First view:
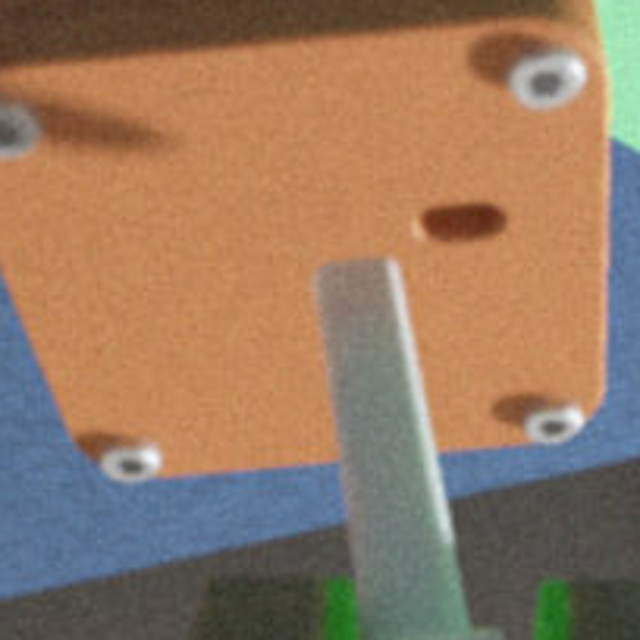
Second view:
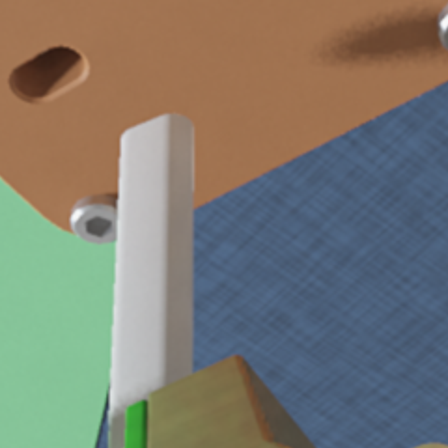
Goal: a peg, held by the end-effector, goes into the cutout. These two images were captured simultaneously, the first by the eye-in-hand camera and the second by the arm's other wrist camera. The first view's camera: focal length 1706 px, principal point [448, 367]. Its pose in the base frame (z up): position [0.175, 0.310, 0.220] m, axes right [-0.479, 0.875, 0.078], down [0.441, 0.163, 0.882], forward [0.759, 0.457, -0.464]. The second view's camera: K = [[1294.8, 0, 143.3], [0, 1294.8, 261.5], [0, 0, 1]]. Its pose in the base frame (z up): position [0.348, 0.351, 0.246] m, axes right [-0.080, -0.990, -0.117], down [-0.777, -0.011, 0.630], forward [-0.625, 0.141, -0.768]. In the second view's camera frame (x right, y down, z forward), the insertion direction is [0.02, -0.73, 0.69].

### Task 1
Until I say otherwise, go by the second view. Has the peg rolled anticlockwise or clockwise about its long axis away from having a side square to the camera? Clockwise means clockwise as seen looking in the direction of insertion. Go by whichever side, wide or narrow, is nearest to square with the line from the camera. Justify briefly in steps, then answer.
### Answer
Across its leading end, its midline runs from [129, 141] to [186, 118]
Square to the camera, that would run from [123, 129] to [191, 131]
So it's rolled about 34° anticlockwise
Final answer: Anticlockwise

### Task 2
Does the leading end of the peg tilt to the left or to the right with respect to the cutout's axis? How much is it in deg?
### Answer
Left, 1°

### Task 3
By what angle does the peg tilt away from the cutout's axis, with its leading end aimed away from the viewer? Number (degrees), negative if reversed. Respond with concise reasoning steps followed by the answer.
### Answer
Leading end at [157, 130]
20 mm back along its center line: [153, 315]
If it were straight, that would be at [153, 291]
The difference has a component of 25.6 px away from the viewer
At about 8.11 px/mm, that's 25.6 / 8.11 = 3.2 mm
Its tail end leans asin(3.2 / 20) = 9° that way, so its leading end points toward the viewer
Final answer: -9

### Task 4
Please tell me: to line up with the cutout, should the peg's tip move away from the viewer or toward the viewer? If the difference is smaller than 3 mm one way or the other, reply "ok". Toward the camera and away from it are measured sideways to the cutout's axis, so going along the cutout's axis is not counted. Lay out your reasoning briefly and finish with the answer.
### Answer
The second view: leading end at [157, 130], cutout at [48, 75]
The first view: leading end at [353, 272], cutout at [460, 223]
Let g be the gap along the axis, d the offset away from the second view's camera, and s the offset to the right in the second view
s ≈ 10.6 mm
In the second view it looks 3.7 mm out along the axis: 0.63 g + 0.78 d - 0.05 s = 3.7
In the first view it looks 3.1 mm out along the axis: 0.75 g - 0.49 d - 0.44 s = 3.1
Solving: g = 9.1 mm, d = -1.9 mm
Final answer: ok
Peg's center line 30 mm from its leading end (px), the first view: [403, 554]
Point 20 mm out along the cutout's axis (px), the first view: [478, 407]
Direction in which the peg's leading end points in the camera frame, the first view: [-0.16, -0.71, 0.69]
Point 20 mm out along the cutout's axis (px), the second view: [31, 219]
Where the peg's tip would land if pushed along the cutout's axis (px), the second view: [159, 68]
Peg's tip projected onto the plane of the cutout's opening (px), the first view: [349, 191]
